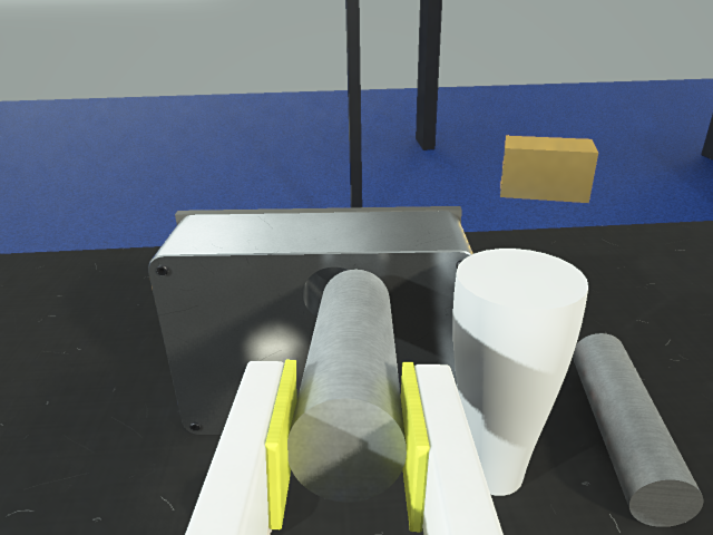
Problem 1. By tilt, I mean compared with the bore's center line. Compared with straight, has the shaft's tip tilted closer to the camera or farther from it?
Farther from the camera.

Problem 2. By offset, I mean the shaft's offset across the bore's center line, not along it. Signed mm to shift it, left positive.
7.3 mm

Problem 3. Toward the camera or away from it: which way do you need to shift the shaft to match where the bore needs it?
Away

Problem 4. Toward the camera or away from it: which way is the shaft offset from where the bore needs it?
Toward
